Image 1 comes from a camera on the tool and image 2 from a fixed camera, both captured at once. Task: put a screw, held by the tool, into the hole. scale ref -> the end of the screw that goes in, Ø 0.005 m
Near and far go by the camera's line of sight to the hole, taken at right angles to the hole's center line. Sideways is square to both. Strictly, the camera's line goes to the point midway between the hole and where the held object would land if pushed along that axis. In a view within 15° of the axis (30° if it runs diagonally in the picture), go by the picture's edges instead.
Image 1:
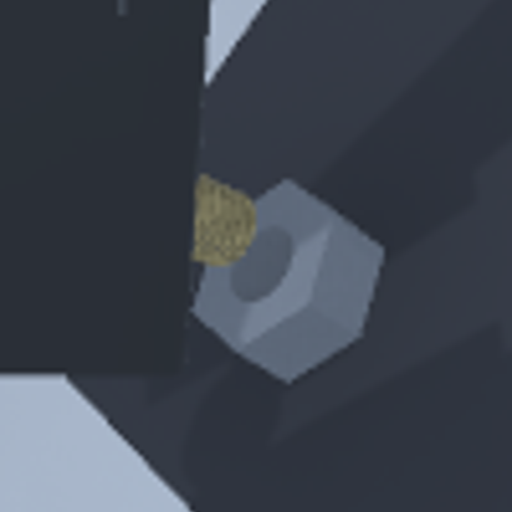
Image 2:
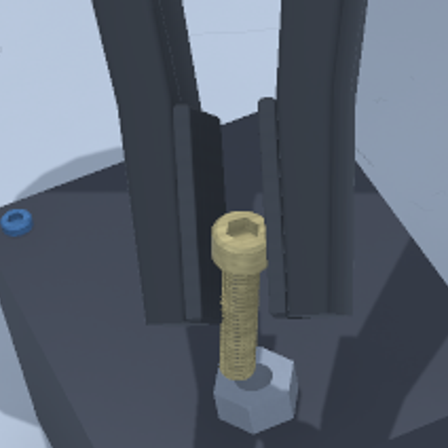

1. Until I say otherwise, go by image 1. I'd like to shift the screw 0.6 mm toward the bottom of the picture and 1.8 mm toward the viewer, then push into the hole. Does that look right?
No. Swing the screw's back end 6.6 degrees toward the top of the picture and 8.1 degrees away from the viewer, pivoting on its tip. Then make that move, and push it straight in.
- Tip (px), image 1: (228, 230)
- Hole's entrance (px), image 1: (261, 264)
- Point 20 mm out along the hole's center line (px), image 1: (33, 117)
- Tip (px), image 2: (237, 368)
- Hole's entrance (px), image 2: (253, 377)
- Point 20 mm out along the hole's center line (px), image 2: (231, 268)
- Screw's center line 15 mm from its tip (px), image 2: (240, 289)
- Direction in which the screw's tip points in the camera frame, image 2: [-0.08, 0.61, 0.79]
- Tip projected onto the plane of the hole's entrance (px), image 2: (239, 380)
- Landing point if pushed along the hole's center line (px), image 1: (252, 245)
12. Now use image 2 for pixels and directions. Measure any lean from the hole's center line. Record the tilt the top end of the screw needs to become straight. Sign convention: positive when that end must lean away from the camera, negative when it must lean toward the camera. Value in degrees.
3.7°
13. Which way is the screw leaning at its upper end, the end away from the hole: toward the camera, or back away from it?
Toward the camera
